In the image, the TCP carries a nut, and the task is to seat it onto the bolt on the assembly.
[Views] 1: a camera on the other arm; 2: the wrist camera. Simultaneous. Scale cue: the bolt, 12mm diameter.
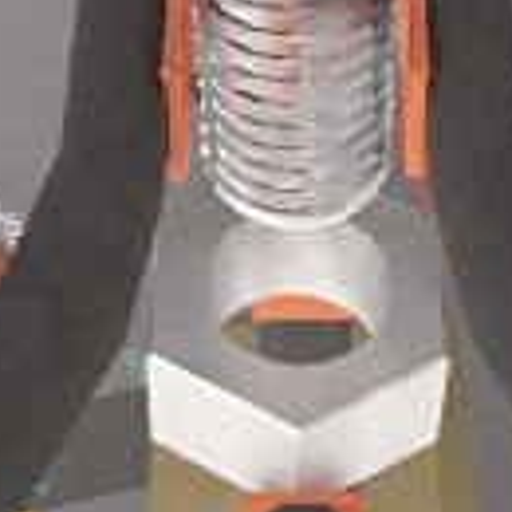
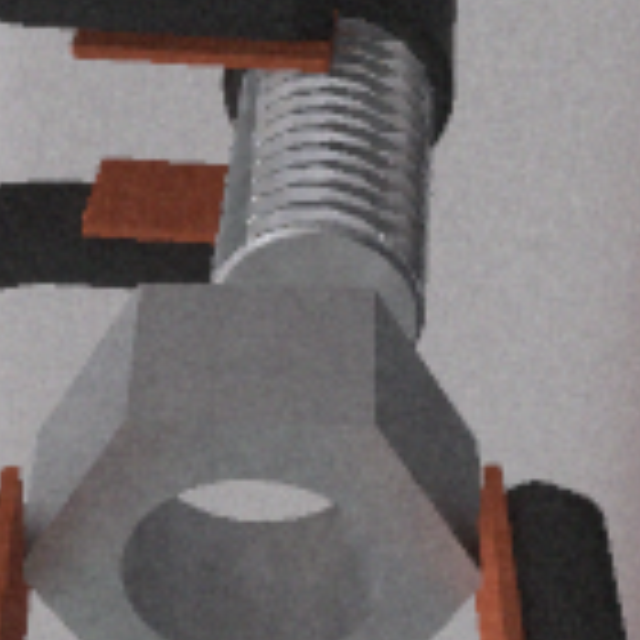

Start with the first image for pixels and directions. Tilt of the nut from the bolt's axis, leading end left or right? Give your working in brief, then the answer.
Leading end at (297, 284)
10 mm back along its center line: (294, 366)
If it were straight, that would be at (298, 372)
The difference has a component of 4.6 px left
At about 14.42 px/mm, that's 4.6 / 14.42 = 0.3 mm
Its rear end leans asin(0.3 / 10) = 2° that way, so its leading end points right
Answer: Right

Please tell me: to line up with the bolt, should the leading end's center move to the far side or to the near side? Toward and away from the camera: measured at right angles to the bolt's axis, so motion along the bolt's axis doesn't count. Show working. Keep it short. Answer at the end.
The first image: leading end at (297, 284), bolt at (297, 158)
The second image: leading end at (258, 433), bolt at (316, 317)
Let g be the gap along the axis, d the offset away from the first image's camera, and s the offset to the right in the first image
s ≈ -0.1 mm
In the first image it looks 8.2 mm out along the axis: 0.65 g - 0.76 d = 8.2
In the second image it looks -2.3 mm across the axis (right is positive): 1.0 d - 0.06 s = -2.3
Solving: g = 9.9 mm, d = -2.3 mm
Answer: Far side

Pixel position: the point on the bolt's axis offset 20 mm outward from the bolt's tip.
(299, 344)

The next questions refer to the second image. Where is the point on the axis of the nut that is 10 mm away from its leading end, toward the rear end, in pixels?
(251, 573)

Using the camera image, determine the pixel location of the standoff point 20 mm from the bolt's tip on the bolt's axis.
(291, 571)

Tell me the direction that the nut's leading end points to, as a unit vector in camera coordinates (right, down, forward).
[0.00, -0.70, 0.72]

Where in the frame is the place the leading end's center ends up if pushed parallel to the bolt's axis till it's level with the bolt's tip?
(272, 316)

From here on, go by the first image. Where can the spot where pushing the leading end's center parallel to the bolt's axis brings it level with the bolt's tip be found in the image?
(296, 187)
